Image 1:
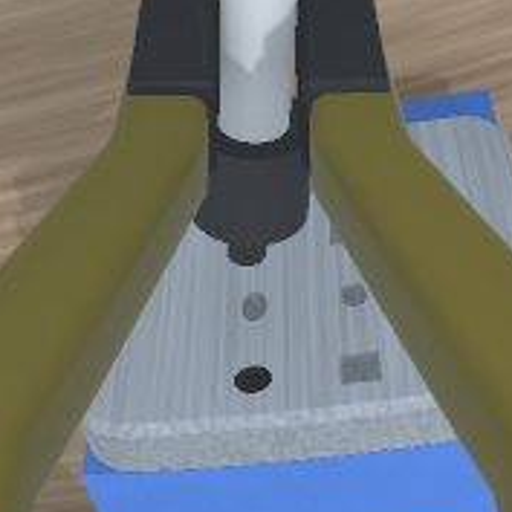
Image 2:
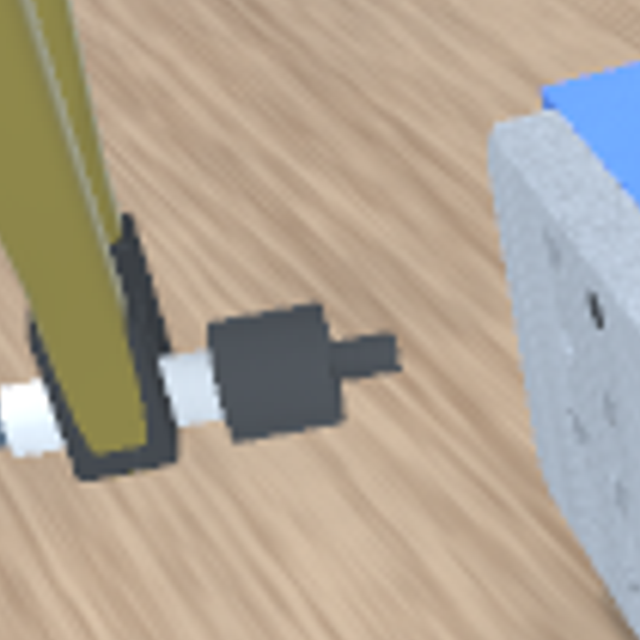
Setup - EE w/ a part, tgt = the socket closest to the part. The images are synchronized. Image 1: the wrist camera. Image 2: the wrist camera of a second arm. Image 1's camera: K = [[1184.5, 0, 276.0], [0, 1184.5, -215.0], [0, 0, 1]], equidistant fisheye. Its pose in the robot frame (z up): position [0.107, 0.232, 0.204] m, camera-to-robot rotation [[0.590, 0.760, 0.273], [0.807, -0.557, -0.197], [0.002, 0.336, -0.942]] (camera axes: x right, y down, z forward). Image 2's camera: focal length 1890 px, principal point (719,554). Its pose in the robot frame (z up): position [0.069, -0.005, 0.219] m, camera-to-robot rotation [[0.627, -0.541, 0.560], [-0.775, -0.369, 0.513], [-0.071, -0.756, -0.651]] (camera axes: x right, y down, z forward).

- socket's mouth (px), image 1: (252,379)
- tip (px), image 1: (246,254)
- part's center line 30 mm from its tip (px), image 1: (255,72)
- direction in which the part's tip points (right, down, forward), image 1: [-0.05, 0.94, 0.33]
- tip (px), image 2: (397,350)
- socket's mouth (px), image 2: (595,309)
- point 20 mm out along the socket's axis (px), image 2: (451,352)
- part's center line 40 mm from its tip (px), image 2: (86,408)
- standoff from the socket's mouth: 26.2 mm
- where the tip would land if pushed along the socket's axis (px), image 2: (585,295)
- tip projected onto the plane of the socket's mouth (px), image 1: (276,378)
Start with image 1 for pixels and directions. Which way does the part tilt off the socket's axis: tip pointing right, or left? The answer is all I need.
left
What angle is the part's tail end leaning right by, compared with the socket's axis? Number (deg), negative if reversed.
12
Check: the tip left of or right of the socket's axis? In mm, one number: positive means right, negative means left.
3.4
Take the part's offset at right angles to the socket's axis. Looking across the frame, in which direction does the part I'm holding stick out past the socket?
To the right.
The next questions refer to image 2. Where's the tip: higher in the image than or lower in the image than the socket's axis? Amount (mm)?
higher, 2.2 mm
